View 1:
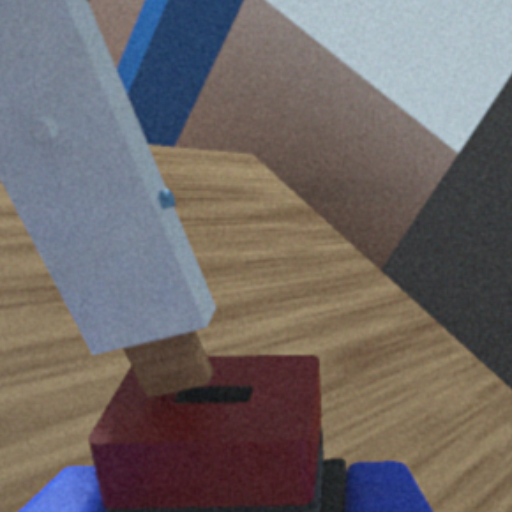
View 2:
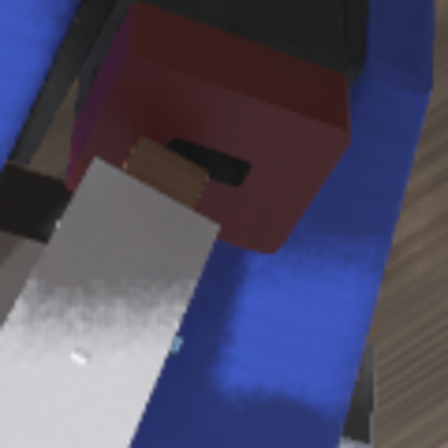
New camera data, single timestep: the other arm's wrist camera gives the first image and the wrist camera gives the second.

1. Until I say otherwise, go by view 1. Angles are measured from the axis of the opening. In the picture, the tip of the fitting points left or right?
right
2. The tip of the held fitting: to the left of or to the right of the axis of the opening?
left
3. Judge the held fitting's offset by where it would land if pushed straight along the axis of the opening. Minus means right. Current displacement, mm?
2.8 mm
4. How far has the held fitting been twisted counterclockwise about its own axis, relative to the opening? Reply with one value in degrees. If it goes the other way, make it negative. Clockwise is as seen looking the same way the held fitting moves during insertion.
-1
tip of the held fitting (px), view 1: (180, 384)
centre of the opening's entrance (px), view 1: (214, 394)
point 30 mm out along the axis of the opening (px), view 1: (172, 50)
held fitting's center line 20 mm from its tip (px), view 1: (83, 178)
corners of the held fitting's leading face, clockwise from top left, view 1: (153, 385), (214, 371), (209, 383), (146, 398)
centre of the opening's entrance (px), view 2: (205, 162)
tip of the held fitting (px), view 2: (170, 162)
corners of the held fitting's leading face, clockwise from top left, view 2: (140, 133), (210, 172), (199, 189), (130, 151)
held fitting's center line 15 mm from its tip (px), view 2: (109, 288)
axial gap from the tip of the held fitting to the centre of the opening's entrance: 1.2 mm
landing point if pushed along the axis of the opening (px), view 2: (170, 151)
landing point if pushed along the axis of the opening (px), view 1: (182, 395)
